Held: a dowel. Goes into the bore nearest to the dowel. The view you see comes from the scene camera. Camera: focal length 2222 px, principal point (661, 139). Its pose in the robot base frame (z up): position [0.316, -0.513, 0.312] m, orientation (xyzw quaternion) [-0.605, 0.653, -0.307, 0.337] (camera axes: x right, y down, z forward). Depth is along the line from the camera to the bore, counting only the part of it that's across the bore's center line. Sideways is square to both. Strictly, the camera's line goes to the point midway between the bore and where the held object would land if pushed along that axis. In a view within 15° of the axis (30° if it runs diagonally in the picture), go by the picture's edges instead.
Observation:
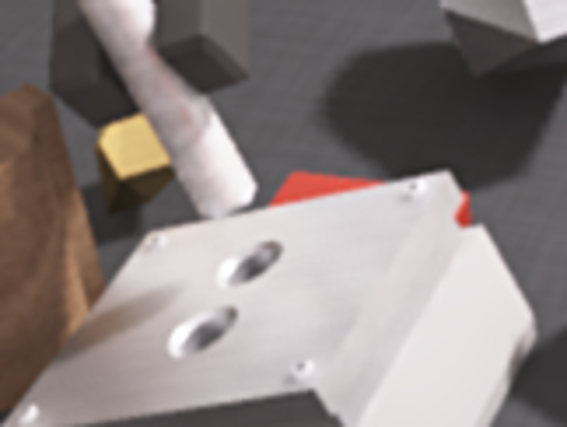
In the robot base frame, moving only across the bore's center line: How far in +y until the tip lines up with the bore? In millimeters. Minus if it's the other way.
+1.2

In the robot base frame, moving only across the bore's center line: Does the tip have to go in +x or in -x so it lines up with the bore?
-x

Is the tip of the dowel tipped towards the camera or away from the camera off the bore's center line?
towards

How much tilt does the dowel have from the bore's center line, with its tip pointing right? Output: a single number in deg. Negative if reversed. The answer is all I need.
-2

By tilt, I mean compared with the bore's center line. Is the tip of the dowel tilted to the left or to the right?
The tip is tilted to the left.

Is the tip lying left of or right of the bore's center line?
right

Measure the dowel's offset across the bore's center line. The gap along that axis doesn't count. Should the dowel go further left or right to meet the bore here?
left

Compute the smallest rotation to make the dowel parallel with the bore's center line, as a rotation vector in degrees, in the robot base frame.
[0, -5, 2]

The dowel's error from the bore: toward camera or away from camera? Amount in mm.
Away from camera, 4.0 mm.

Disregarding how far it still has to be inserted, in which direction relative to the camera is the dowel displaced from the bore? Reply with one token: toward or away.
away
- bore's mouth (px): (250, 263)
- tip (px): (231, 205)
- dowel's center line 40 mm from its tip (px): (136, 40)
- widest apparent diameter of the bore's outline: 62 px
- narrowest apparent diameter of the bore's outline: 25 px
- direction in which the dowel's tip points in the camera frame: [0.40, 0.84, 0.36]
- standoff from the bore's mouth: 11.5 mm
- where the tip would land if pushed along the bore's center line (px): (258, 249)
